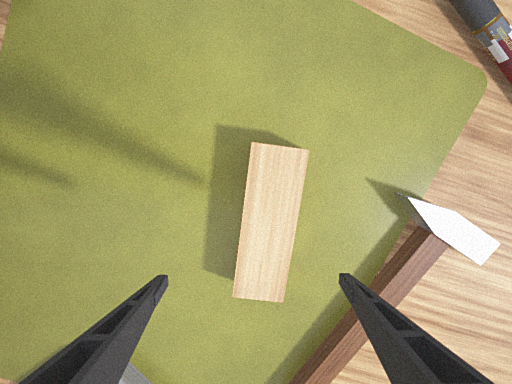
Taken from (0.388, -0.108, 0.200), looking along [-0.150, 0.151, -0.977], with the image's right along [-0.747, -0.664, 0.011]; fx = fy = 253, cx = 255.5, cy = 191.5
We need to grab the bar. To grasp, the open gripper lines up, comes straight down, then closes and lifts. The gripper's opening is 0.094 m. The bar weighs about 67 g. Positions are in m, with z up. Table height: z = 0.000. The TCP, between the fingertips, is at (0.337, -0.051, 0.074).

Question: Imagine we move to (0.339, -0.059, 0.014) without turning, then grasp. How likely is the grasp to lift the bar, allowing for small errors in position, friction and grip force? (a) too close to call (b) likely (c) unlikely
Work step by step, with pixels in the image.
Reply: Open fingertips: (197, 228) and (318, 227)
Their height above the table: 0.014 m
Way in: clear.
The fingers overlap it by 0.009 m from their tips.
Width at the pads: 0.041 m
Once gripped, the pads press on it about 5° from head-on.
Weight: about 67 g
Center of mass: (267, 223), 0.003 m horizontally from the middle of where it's gripped
The pads can hold that.
Answer: b
